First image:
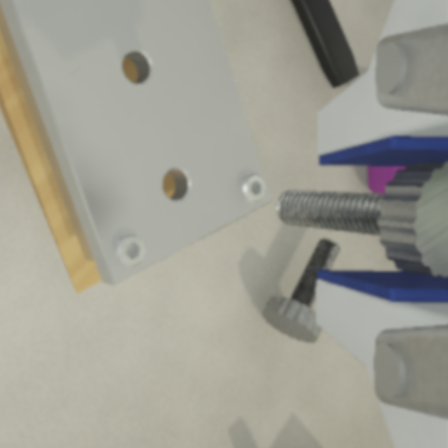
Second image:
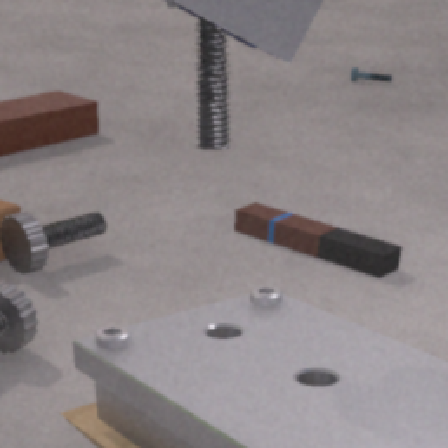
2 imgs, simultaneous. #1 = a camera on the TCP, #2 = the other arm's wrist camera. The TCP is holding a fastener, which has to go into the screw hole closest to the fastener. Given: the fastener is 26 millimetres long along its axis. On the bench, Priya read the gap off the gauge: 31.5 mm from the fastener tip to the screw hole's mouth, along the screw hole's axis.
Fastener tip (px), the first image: (289,207)
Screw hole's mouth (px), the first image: (176,184)
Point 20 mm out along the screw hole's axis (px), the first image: (240,180)
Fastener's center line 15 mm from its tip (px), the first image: (369,213)
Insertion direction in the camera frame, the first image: [-0.45, 0.01, 0.89]
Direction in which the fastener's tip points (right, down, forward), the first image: [-0.43, -0.05, 0.90]
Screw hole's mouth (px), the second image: (223,331)
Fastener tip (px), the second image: (213,148)
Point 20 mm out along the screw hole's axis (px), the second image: (222,222)
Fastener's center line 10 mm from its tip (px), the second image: (212,85)
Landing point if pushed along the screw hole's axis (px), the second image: (216,321)
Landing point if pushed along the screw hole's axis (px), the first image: (177,207)
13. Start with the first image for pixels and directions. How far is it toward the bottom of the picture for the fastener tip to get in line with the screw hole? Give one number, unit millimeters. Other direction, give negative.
-5.0
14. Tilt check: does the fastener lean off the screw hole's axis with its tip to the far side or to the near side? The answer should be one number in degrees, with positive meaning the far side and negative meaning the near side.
1
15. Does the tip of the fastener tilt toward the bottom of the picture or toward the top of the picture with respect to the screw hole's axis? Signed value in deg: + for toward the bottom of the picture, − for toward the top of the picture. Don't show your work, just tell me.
-4
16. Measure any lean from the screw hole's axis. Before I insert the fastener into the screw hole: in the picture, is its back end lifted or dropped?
Dropped
